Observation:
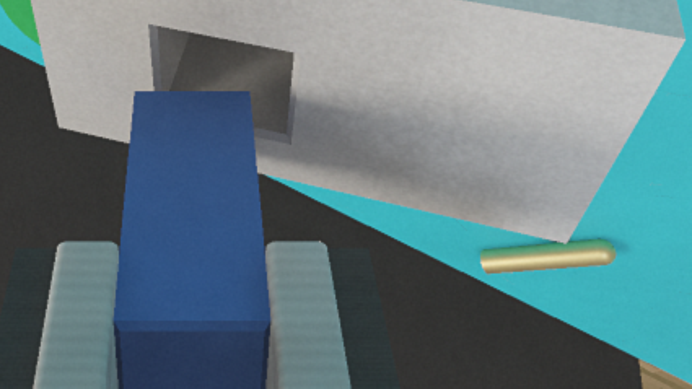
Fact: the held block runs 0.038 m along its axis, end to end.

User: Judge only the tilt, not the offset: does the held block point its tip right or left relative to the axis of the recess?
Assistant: Left
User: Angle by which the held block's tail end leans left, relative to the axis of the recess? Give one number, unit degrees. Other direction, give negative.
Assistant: -13
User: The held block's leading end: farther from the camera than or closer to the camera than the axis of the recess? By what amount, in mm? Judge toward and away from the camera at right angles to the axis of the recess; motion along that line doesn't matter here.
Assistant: Farther, 7.7 mm
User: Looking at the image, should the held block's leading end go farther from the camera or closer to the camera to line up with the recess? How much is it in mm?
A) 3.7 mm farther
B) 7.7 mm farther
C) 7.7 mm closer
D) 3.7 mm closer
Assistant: C
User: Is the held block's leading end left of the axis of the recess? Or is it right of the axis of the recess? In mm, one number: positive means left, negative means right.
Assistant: 2.4
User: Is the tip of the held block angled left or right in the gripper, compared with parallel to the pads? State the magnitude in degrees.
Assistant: 0°
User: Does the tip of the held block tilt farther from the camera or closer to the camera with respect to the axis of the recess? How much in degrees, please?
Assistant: Farther, 15°
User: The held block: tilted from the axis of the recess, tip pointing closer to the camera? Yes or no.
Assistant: No
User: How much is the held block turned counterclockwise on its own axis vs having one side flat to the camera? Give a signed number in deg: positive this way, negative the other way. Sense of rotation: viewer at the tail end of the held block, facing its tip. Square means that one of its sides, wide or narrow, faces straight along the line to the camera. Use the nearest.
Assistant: 0
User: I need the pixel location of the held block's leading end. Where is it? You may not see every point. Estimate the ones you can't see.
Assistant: (192, 130)
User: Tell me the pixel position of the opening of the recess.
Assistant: (222, 86)
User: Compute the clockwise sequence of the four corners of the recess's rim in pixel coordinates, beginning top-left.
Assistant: (155, 29), (293, 56), (285, 139), (161, 112)
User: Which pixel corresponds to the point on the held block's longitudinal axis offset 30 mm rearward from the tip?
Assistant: (192, 311)
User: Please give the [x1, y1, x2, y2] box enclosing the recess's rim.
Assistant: [155, 29, 293, 139]
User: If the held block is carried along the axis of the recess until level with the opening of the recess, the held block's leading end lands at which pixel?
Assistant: (198, 110)
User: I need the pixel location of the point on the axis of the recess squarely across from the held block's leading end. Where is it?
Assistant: (216, 107)
